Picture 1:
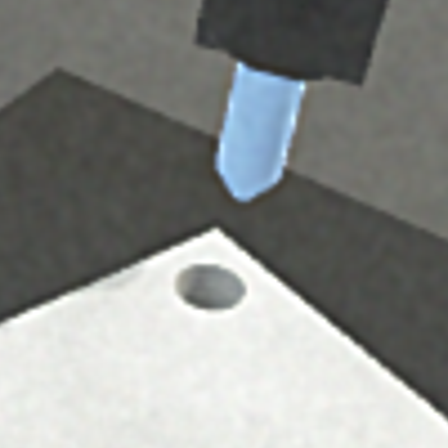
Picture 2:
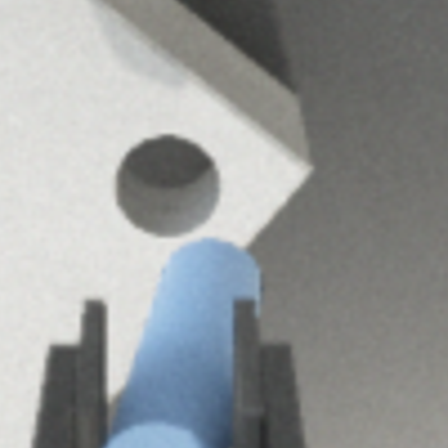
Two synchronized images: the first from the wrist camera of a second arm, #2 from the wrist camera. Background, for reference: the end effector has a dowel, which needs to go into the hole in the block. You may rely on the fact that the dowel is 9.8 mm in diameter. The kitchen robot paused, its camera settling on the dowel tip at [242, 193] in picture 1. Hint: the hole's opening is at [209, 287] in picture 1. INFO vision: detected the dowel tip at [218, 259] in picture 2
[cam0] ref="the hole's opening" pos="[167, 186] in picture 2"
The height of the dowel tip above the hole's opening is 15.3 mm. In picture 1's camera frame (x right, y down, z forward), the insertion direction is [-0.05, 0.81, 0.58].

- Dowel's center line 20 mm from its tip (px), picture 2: [193, 354]
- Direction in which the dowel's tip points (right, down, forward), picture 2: [0.13, -0.29, 0.95]
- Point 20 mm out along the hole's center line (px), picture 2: [166, 252]
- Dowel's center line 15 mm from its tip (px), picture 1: [259, 122]
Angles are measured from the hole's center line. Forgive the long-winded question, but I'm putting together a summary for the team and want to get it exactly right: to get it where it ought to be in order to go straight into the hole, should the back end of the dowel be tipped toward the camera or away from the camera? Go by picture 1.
Away
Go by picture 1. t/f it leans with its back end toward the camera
true
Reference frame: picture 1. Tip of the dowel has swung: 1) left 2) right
1
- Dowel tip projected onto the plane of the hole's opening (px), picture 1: [231, 270]
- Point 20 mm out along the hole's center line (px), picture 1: [223, 184]
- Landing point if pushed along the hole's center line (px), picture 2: [215, 209]
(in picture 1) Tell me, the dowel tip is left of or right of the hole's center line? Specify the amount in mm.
3 mm right
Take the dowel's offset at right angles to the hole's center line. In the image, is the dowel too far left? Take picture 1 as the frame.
No
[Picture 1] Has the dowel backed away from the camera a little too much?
Yes
